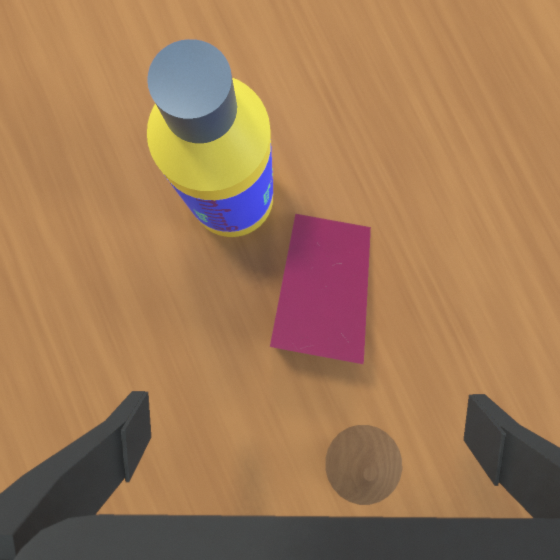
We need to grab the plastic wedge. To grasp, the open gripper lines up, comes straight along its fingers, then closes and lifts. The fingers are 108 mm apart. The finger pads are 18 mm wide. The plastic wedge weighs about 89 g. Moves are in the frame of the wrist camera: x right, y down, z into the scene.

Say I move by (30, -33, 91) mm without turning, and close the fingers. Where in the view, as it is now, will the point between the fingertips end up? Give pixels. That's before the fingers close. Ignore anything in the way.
(351, 305)

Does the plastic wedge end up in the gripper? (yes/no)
yes
